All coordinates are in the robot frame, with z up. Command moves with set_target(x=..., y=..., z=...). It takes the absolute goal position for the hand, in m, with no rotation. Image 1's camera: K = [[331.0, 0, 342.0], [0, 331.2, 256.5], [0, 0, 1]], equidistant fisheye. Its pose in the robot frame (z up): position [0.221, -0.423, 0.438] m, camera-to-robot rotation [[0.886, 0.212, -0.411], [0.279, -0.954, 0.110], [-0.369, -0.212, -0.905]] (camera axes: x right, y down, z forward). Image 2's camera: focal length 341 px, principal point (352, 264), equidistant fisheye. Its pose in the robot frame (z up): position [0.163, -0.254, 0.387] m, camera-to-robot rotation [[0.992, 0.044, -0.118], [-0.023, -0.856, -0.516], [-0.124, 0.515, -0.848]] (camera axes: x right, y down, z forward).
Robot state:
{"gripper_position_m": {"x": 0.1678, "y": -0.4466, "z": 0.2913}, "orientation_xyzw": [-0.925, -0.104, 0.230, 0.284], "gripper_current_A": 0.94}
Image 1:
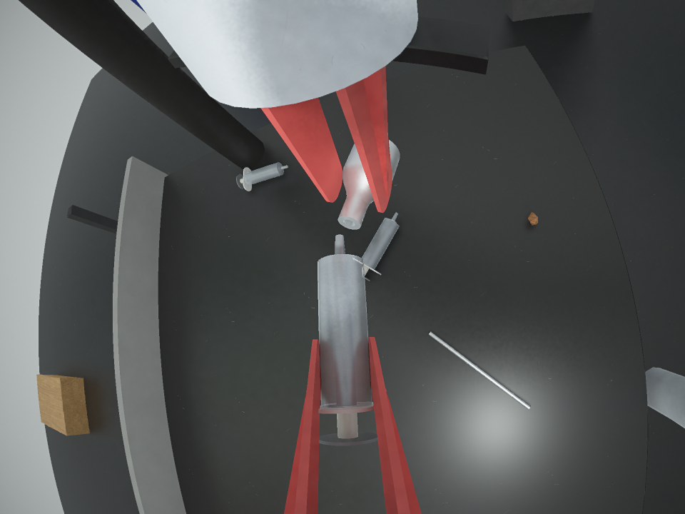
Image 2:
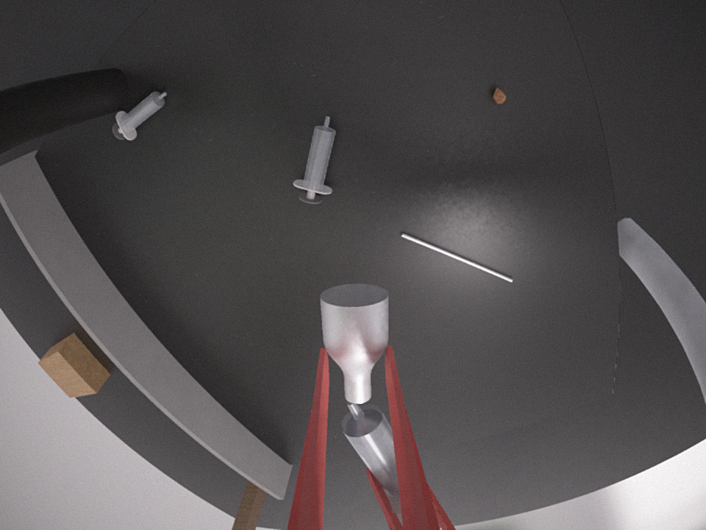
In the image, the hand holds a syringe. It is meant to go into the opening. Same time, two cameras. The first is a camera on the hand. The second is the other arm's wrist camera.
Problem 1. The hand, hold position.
set_target(x=0.1678, y=-0.4466, z=0.2913)

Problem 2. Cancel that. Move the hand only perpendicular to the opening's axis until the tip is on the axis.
set_target(x=0.1720, y=-0.4455, z=0.2946)
